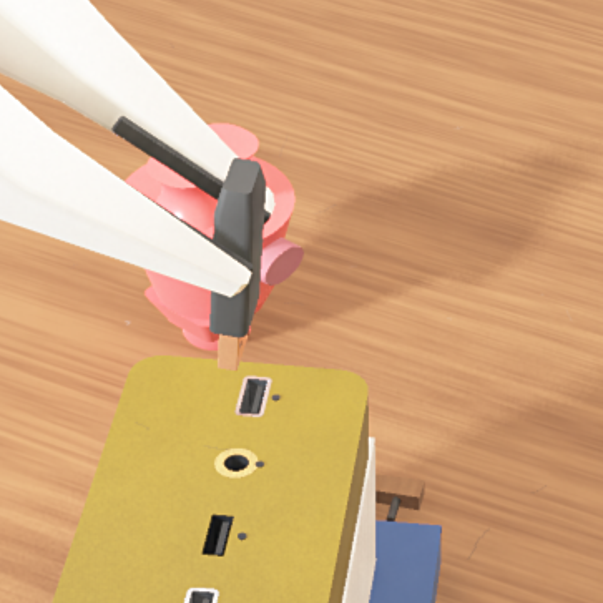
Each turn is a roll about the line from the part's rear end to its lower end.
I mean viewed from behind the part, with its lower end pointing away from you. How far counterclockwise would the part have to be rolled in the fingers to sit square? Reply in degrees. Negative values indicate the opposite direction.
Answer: -1
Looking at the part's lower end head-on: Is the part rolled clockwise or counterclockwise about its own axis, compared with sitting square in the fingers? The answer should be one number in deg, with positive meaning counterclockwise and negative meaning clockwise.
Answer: -1
